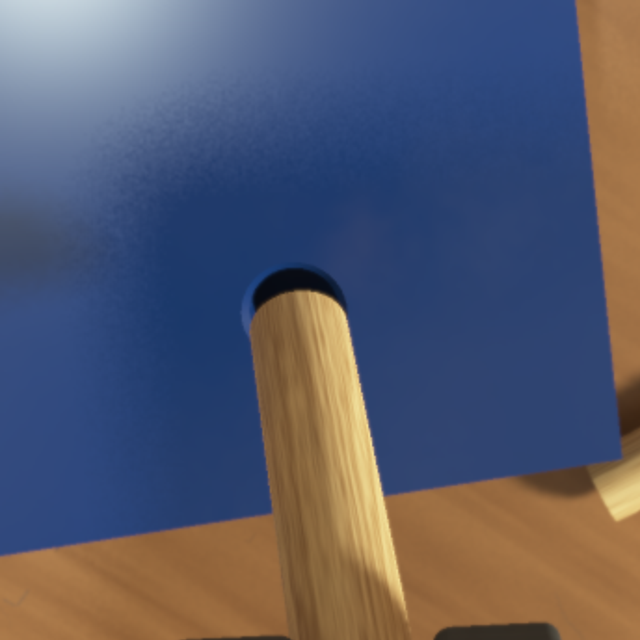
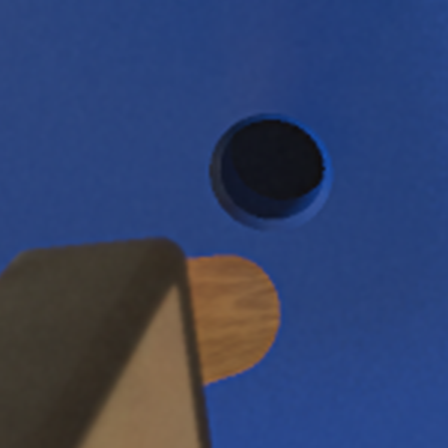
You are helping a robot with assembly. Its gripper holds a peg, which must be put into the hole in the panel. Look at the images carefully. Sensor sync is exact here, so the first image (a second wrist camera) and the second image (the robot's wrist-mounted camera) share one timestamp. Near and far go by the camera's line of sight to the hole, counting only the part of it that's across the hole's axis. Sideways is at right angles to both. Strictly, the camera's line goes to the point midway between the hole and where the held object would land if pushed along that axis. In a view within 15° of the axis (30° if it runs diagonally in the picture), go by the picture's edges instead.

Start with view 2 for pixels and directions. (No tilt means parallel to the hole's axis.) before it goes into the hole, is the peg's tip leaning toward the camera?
no
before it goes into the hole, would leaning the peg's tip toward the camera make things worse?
no
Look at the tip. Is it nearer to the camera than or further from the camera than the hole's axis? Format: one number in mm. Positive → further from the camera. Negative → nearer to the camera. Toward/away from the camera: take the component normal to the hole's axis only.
5
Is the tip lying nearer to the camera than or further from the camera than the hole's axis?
Further
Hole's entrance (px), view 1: [294, 313]
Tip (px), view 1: [298, 329]
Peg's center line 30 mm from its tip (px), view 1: [334, 545]
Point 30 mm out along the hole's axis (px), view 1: [287, 407]
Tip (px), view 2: [224, 314]
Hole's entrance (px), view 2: [271, 172]
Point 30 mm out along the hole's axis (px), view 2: [209, 300]
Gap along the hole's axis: 21 mm
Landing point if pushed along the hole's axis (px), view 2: [265, 222]
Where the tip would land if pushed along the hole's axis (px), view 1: [302, 270]
